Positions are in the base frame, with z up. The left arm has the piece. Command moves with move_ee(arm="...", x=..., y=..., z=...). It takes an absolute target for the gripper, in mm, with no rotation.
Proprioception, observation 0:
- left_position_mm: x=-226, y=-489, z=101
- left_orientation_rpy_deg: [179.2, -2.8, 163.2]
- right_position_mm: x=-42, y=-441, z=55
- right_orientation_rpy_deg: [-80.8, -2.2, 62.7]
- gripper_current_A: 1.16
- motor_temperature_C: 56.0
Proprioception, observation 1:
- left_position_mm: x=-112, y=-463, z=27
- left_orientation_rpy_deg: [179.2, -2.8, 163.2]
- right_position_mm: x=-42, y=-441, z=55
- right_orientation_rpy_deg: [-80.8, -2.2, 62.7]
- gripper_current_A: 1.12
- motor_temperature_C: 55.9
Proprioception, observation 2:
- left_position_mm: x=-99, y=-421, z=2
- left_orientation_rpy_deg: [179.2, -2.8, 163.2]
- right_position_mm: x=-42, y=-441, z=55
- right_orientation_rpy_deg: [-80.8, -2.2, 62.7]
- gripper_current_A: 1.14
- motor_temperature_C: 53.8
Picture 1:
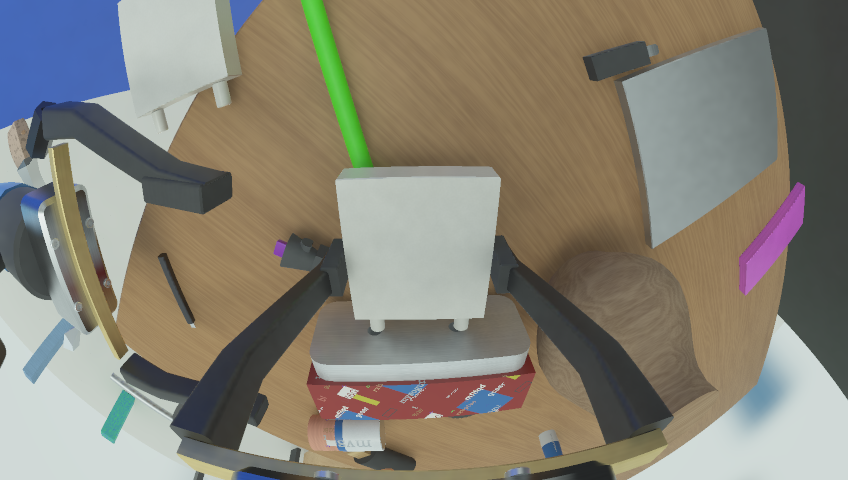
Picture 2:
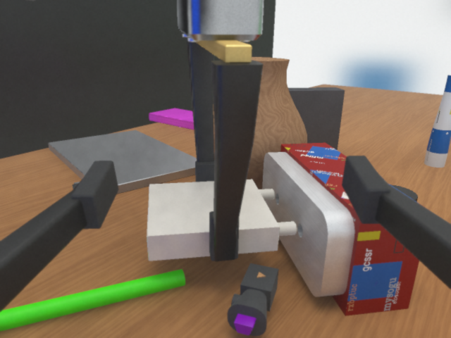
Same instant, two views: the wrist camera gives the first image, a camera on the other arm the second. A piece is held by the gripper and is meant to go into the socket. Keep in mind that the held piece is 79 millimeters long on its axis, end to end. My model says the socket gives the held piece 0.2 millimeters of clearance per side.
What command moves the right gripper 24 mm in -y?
move_ee(arm="right", x=-42, y=-465, z=55)
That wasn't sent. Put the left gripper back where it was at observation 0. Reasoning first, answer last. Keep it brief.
Now at x=-99, y=-421, z=2
Move by x=-127, y=-68, z=99
x: -99 - 127 = -226
y: -421 - 68 = -489
z: 2 + 99 = 101
So: move_ee(arm="left", x=-226, y=-489, z=101)
